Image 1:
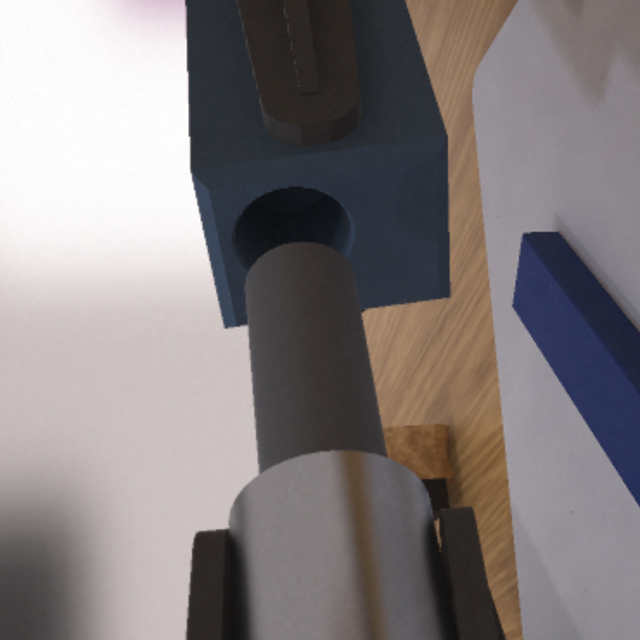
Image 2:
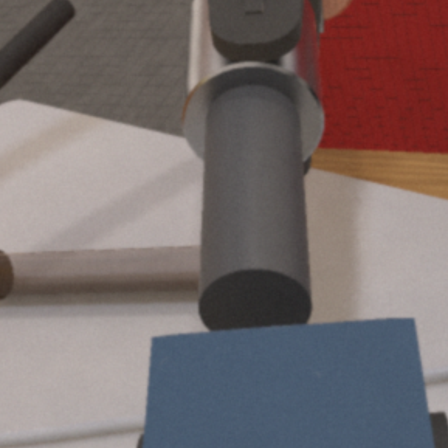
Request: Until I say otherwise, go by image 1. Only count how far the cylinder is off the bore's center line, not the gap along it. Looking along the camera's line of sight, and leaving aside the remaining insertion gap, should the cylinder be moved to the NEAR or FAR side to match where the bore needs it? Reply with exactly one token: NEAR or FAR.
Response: FAR
